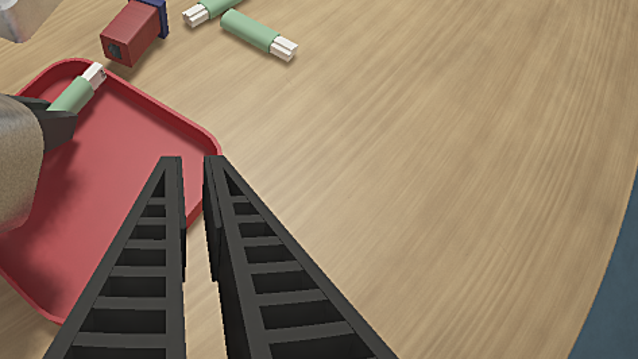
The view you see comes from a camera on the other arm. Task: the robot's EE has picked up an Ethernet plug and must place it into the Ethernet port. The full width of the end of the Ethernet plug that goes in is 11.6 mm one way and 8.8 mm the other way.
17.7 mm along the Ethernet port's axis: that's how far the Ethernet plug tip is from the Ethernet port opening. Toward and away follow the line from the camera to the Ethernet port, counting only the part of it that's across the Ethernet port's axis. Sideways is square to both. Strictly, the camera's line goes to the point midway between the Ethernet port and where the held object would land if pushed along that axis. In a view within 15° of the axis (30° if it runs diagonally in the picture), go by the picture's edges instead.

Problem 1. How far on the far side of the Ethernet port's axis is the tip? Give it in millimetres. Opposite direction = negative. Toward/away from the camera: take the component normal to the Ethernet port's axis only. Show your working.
Tip at x=100, y=69, Ethernet port at x=115, y=51
Gap along the axis ≈ 17.7 mm
Pushed straight in, it lands at x=116, y=50
Its miss has a component of 0.7 px to the near side
Scale that way ≈ 0.77 px/mm
Offset = 0.7 / 0.77 = 0.9 mm
So: -0.9
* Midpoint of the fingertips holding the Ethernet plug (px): x=59, y=118
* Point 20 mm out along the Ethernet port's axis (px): x=98, y=72
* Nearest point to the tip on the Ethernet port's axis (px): x=100, y=69
